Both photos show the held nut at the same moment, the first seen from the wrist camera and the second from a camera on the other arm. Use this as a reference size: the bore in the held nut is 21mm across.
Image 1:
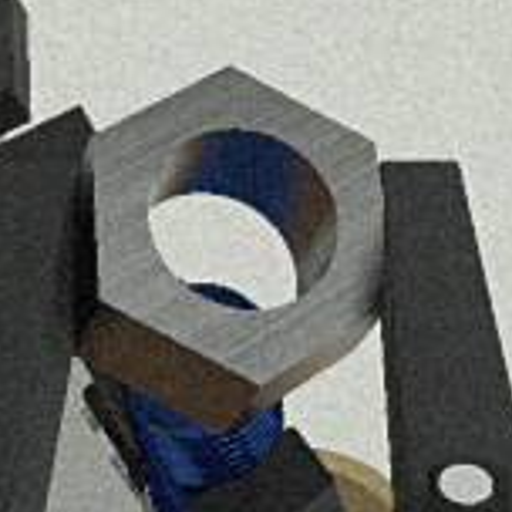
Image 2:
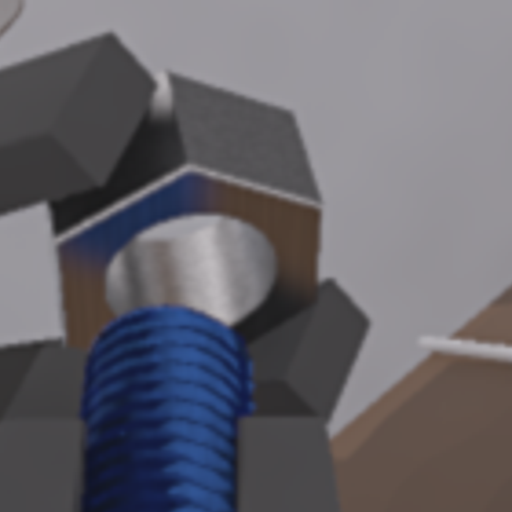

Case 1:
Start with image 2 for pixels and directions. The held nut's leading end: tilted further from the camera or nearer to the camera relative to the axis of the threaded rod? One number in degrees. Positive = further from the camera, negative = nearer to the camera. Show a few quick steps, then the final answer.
Leading end at [191, 278]
10 mm back along its center line: [177, 220]
If it were straight, that would be at [192, 232]
The difference has a component of 13.0 px nearer to the camera
At about 6.68 px/mm, that's 13.0 / 6.68 = 1.9 mm
Its tail end leans asin(1.9 / 10) = 11° that way, so its leading end points further from the camera
Final answer: +11

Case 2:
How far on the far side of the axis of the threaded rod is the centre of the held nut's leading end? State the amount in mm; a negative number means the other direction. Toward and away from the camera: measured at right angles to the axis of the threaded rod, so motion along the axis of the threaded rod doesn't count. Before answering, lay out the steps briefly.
Image 2: leading end at [191, 278], threaded rod at [168, 368]
Image 1: leading end at [209, 277], threaded rod at [197, 355]
Let g be the gap along the axis, d the offset away from image 2's camera, and s the offset to the right in image 2
s ≈ 2.3 mm
In image 2 it looks 11.0 mm out along the axis: 0.62 g - 0.79 d + 0.01 s = 11.0
In image 1 it looks 2.7 mm across the axis (right is positive): -0.87 d - 0.5 s = 2.7
Solving: g = 12.1 mm, d = -4.4 mm
Final answer: -4.4

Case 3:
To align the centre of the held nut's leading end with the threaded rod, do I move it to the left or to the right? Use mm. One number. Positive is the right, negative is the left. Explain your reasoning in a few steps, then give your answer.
Leading end at [191, 278], threaded rod at [168, 368]
Gap along the axis ≈ 12.1 mm
Pushed straight on, it lands at [189, 338]
Its miss has a component of 20.0 px to the right
Scale that way ≈ 8.65 px/mm
Offset = 20.0 / 8.65 = 2.3 mm
Final answer: -2.3

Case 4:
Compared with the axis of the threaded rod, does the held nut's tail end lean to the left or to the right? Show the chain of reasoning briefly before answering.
Leading end at [191, 278]
10 mm back along its center line: [177, 220]
If it were straight, that would be at [192, 232]
The difference has a component of 15.8 px to the left
At about 8.02 px/mm, that's 15.8 / 8.02 = 2.0 mm
Its tail end leans asin(2.0 / 10) = 12° that way, so its leading end points to the right
Final answer: left
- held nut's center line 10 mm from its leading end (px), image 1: [229, 242]
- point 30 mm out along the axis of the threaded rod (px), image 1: [180, 246]
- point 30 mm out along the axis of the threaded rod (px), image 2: [174, 225]
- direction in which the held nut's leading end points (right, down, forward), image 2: [0.19, 0.71, -0.68]
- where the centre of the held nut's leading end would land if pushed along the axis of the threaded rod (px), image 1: [214, 319]
